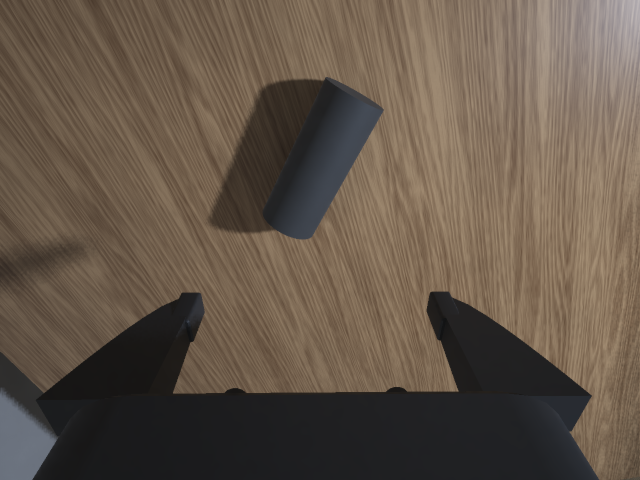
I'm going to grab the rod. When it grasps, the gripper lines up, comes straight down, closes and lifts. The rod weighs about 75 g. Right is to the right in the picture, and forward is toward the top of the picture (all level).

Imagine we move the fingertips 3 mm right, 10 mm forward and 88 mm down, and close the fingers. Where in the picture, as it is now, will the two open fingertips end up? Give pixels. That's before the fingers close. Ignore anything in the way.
[248, 181] and [391, 181]

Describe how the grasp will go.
The fingers miss it, and close on air.

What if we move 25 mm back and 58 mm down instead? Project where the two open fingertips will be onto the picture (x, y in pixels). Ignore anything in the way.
[240, 267] and [390, 266]

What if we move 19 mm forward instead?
[193, 255] and [436, 254]
